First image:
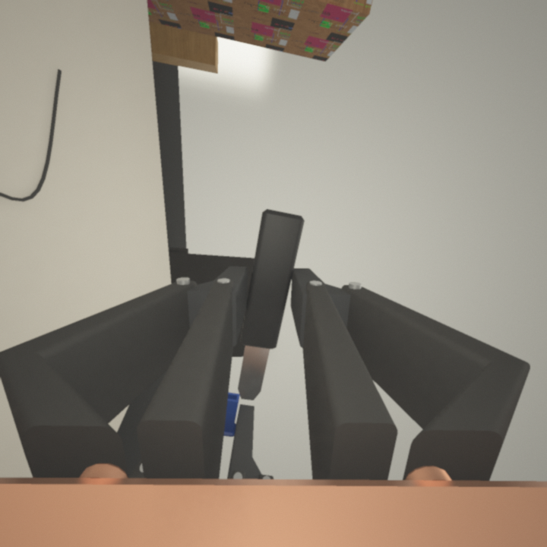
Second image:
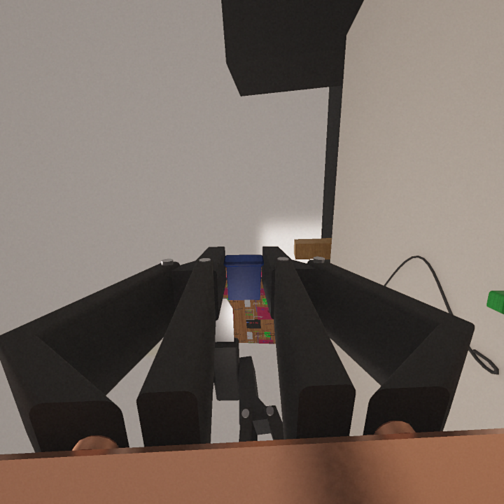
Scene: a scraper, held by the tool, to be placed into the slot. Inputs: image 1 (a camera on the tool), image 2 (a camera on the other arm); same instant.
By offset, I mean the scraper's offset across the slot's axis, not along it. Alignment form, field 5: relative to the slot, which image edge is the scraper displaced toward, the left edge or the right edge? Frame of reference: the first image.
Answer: Right edge
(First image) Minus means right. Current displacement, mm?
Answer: -14.9 mm
